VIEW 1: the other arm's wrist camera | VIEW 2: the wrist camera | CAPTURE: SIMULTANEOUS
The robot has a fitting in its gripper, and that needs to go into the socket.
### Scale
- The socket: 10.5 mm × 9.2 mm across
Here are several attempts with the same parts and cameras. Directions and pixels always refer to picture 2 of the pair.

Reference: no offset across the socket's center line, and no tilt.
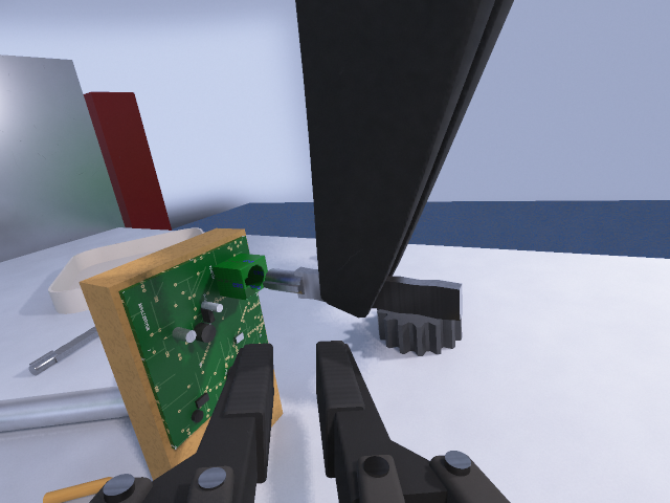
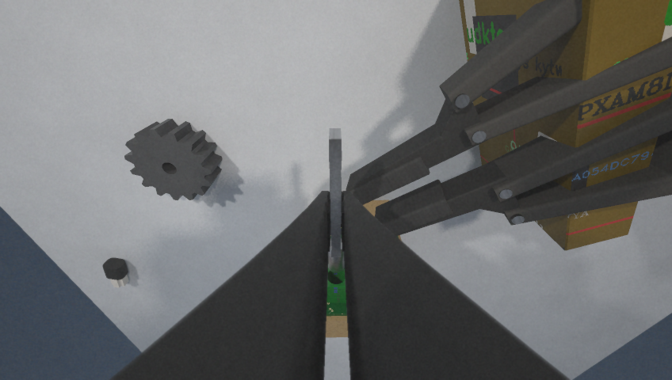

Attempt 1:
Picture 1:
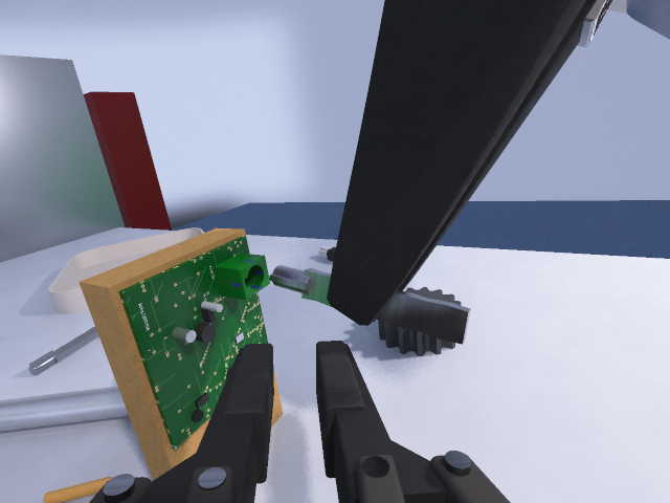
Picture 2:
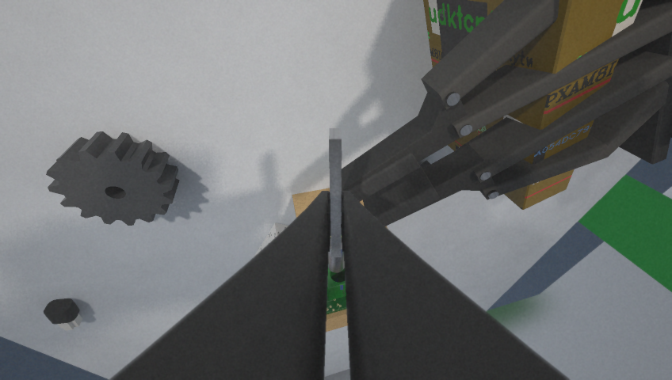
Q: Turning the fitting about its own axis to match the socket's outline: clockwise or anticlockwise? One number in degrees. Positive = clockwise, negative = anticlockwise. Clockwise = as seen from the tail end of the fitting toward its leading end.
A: -15
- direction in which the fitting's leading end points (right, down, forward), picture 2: [0.01, 0.82, 0.57]
